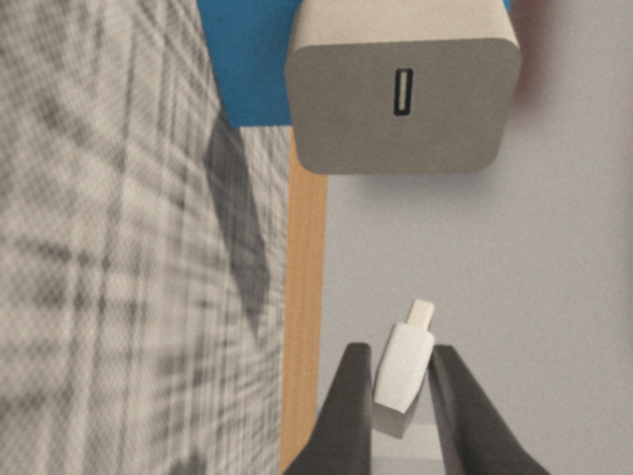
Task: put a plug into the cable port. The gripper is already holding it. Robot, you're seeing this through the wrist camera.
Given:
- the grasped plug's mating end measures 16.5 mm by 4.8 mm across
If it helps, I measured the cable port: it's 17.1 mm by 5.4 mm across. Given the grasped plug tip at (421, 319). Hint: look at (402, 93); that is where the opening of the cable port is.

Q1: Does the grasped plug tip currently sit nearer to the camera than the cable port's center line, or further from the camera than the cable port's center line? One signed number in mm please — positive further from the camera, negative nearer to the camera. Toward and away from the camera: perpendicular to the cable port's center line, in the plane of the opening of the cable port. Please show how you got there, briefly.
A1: Tip at (421, 319), cable port at (402, 93)
Gap along the axis ≈ 71.6 mm
Pushed straight in, it lands at (407, 127)
Its miss has a component of 34.3 px further from the camera
Scale that way ≈ 2.6 px/mm
Offset = 34.3 / 2.6 = 13.2 mm
So: +13.2
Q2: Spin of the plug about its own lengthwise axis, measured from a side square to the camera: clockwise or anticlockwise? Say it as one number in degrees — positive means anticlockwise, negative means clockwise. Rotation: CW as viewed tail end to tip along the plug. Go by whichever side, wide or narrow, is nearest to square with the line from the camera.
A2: +5
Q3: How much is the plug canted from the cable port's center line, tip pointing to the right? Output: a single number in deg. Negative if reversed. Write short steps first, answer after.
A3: Tip at (421, 319)
20 mm back along its center line: (395, 396)
If it were straight, that would be at (427, 402)
The difference has a component of 31.8 px to the left
At about 4.8 px/mm, that's 31.8 / 4.8 = 6.6 mm
Its tail end leans asin(6.6 / 20) = 19° that way, so its tip points to the right
So: +19
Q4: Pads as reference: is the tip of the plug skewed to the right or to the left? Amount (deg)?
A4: 19 deg right
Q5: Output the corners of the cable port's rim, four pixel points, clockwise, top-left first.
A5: (395, 68), (413, 67), (410, 115), (393, 116)
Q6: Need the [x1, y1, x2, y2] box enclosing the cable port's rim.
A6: [393, 67, 413, 116]
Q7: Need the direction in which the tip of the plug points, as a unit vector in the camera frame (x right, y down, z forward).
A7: [0.40, -0.73, 0.55]
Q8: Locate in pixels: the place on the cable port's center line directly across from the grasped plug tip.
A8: (416, 288)
